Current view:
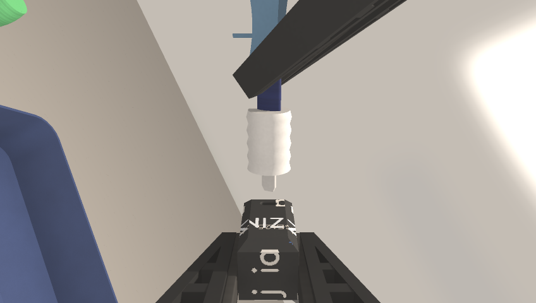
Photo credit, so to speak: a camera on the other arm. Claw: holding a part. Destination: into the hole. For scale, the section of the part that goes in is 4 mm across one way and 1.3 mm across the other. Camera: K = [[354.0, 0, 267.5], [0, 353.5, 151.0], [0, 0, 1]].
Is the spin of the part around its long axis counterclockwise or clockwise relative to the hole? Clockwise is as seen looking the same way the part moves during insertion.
Clockwise

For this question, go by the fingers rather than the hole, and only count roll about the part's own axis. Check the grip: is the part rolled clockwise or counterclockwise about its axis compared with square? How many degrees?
Unclear from this view: probably between 5° clockwise and 28° counterclockwise. I'd look again from closer, or from another side.

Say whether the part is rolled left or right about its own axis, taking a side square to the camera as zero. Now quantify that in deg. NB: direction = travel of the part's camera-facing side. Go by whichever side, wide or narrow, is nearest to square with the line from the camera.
Unclear from this view: somewhere between 49° left and 16° left. A closer look or another angle would help.

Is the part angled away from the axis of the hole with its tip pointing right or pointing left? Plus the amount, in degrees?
0°

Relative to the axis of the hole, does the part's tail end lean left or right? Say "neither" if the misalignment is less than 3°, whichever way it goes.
neither

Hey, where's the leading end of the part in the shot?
[268, 190]

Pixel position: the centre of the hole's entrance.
[268, 203]

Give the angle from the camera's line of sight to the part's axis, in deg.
65

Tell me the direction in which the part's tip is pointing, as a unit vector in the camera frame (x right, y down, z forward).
[0.00, 0.95, 0.32]

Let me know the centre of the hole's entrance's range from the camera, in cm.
10.2 cm

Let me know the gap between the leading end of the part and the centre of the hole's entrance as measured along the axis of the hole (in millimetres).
5

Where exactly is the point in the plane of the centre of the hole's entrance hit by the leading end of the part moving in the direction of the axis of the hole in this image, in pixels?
[268, 205]
